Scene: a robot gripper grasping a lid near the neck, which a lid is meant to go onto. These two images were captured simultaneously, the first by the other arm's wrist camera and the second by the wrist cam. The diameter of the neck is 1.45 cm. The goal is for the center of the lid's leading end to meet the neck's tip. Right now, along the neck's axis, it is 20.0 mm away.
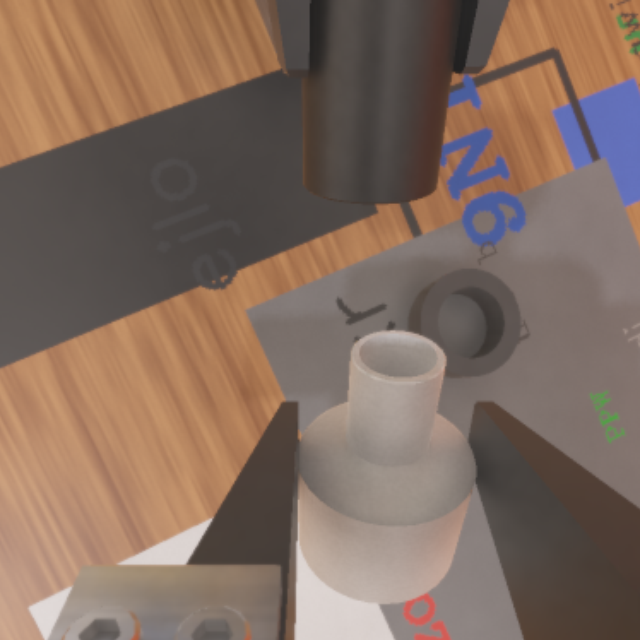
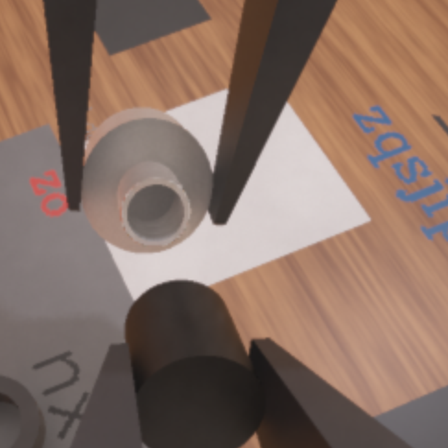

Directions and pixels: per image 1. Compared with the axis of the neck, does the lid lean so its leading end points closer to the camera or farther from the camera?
Closer

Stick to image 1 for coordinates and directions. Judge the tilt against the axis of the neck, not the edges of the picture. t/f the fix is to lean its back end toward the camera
true

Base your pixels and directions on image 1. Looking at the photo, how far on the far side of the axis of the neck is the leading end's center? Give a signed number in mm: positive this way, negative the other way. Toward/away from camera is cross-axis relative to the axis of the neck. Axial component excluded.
15

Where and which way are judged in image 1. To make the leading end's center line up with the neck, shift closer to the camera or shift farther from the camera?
Closer

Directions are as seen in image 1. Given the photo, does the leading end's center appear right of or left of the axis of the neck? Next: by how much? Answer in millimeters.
Left, 7 mm

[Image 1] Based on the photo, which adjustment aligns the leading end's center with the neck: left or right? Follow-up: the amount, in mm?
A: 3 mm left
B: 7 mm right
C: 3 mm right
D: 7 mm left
B

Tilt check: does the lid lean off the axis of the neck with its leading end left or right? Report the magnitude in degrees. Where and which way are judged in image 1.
Right, 1°

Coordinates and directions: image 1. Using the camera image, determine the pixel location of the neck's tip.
(398, 354)

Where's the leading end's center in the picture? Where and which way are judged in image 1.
(369, 185)

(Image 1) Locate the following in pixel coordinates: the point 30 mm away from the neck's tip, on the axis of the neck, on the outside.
(425, 140)

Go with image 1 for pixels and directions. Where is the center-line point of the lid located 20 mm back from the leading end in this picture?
(379, 22)

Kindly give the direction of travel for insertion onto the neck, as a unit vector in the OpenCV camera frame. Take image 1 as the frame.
[0.00, 0.77, 0.64]

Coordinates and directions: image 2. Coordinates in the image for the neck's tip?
(155, 213)

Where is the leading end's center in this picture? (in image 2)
(177, 327)

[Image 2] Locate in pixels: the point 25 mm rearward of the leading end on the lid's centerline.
(197, 406)

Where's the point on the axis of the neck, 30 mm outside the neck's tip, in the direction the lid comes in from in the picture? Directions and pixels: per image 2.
(173, 263)

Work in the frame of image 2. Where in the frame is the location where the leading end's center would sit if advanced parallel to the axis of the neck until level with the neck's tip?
(165, 287)

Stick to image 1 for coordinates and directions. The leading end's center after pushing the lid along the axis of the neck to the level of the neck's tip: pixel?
(361, 303)
